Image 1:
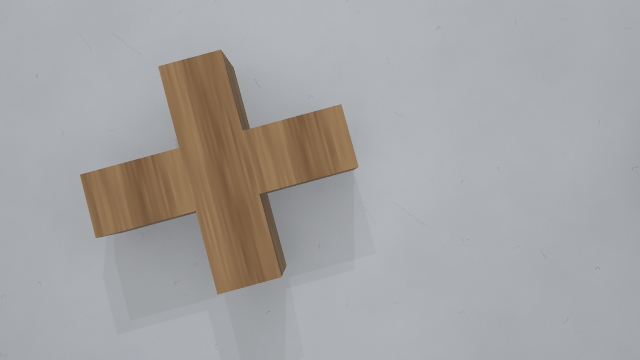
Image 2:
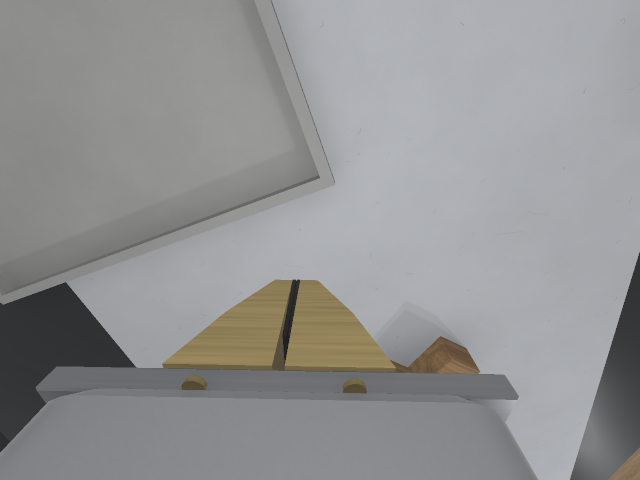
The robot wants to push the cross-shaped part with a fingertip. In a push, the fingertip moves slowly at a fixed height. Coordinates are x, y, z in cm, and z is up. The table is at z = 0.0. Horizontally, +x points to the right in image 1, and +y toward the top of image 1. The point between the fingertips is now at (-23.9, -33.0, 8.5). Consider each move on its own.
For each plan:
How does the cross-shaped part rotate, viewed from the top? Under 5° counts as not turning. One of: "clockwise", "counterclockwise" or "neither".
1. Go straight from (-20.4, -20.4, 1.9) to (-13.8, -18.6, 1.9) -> counterclockwise
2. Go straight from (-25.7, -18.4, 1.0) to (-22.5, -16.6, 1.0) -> neither
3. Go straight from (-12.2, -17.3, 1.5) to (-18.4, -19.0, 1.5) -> clockwise
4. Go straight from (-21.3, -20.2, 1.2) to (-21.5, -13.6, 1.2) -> clockwise
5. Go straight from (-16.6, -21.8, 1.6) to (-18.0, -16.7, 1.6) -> neither
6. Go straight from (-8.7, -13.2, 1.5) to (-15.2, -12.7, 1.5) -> counterclockwise
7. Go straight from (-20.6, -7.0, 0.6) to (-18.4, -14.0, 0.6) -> neither
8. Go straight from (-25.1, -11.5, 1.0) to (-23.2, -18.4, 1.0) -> counterclockwise
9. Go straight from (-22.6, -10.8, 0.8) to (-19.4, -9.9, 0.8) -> clockwise
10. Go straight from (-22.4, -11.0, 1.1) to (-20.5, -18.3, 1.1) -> counterclockwise
